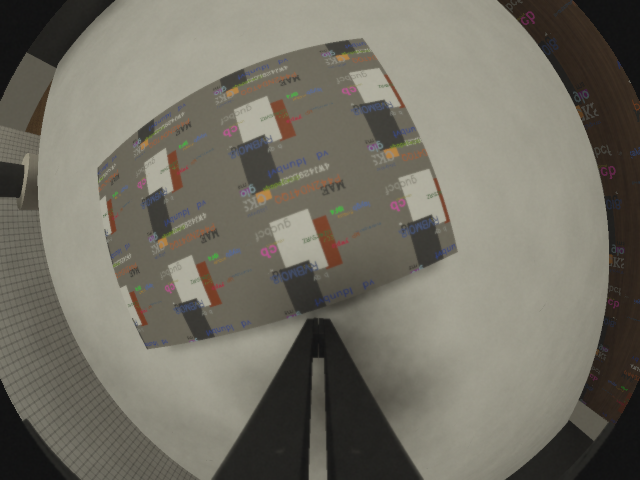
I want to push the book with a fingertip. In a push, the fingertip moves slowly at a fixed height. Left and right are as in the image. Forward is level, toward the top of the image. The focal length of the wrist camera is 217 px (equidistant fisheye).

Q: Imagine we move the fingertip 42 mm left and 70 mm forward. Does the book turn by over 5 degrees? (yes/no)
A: no
